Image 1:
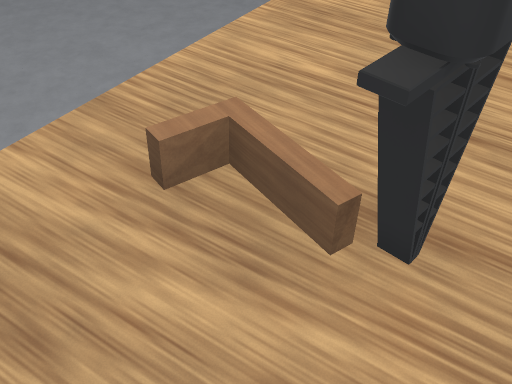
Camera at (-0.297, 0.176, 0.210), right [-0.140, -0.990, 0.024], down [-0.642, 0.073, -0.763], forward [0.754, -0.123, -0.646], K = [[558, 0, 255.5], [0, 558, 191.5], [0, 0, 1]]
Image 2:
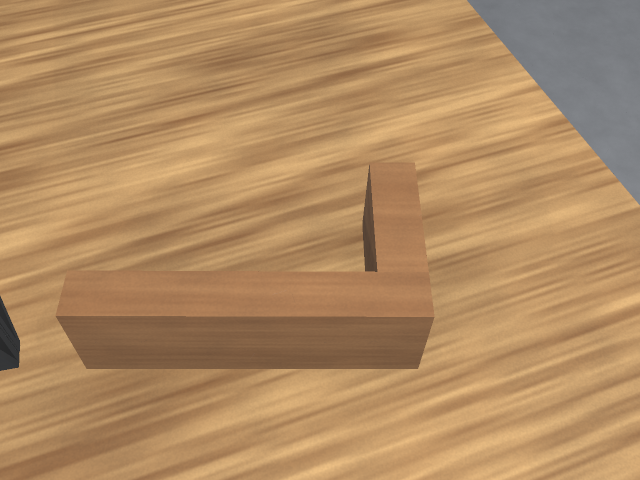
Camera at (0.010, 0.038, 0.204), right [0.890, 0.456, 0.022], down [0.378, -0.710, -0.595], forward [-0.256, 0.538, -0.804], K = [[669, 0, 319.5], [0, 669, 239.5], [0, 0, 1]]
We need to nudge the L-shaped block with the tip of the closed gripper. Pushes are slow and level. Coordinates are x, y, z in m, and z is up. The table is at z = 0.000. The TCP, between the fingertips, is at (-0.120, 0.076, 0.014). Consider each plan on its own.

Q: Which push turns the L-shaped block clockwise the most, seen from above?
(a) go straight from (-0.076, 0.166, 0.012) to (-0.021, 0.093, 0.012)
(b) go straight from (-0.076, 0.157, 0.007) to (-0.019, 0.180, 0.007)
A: (b)

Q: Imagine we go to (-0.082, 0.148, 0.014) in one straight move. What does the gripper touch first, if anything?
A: The L-shaped block

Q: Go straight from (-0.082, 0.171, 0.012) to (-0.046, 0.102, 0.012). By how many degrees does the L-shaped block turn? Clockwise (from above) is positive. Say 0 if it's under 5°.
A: -25

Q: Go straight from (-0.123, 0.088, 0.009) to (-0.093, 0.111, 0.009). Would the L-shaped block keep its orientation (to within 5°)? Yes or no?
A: Yes

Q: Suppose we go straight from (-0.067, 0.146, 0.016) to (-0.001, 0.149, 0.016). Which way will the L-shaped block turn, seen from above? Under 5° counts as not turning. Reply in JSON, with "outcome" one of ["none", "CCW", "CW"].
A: {"outcome": "CW"}

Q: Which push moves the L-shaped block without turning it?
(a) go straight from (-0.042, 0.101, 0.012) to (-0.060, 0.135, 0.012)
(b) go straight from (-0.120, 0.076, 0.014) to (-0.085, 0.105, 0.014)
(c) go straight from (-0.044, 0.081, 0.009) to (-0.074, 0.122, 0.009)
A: (b)

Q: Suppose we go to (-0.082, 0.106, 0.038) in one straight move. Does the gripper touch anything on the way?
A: Yes
